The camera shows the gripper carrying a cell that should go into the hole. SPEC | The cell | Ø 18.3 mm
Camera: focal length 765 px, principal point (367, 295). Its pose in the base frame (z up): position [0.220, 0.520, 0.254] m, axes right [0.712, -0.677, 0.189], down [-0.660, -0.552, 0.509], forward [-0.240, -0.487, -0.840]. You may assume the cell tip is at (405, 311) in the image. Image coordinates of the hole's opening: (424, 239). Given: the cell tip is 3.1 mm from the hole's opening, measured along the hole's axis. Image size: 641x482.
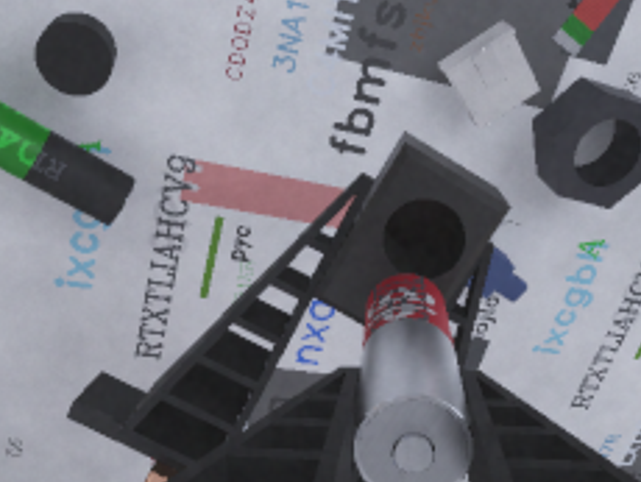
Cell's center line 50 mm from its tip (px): (410, 406)
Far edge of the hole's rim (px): (426, 279)
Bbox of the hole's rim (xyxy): [383, 199, 465, 279]
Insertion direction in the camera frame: [0.04, -0.30, 0.95]
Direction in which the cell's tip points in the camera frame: [0.03, -0.30, 0.95]
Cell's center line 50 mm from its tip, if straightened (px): (407, 406)
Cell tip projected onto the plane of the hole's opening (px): (405, 306)
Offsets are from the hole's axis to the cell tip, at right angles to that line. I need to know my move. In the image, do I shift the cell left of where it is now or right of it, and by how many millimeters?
Right of it, 5.3 mm
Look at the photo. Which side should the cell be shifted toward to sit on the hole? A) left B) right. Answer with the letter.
B
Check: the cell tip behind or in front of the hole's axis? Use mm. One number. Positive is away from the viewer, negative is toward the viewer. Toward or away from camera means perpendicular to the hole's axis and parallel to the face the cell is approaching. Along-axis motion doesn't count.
+15.8
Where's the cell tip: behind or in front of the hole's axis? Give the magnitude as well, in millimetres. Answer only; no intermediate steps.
Behind, 15.8 mm
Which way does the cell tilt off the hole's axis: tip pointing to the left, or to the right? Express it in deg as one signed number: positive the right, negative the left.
-0.7
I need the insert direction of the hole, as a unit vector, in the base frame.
[0.00, -0.32, -0.95]
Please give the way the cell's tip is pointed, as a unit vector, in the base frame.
[-0.01, -0.32, -0.95]
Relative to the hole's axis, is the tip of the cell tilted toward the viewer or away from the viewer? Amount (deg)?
Toward, 0.1°
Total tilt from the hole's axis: 0.7°
